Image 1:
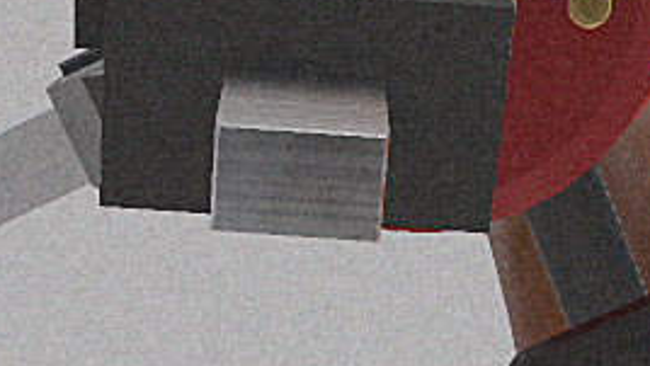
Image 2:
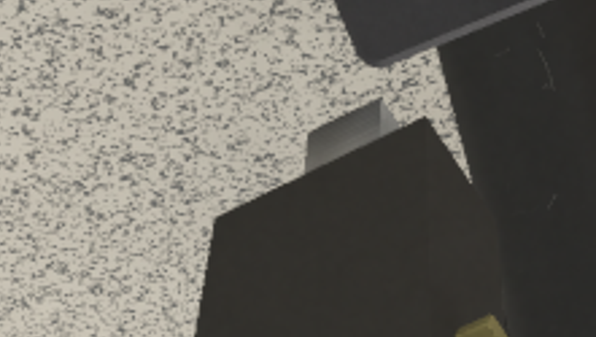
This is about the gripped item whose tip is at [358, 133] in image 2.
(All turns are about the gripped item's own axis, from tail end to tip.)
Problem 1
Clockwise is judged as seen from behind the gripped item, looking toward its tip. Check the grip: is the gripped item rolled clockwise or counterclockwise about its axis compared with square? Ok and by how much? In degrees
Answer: 30 deg counterclockwise
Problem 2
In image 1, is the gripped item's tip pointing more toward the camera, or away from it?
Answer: Toward
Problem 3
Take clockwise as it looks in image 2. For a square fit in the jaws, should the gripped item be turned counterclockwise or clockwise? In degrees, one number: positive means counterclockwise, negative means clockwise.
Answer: -30
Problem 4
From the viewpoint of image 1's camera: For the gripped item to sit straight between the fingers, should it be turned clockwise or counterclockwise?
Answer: Counterclockwise
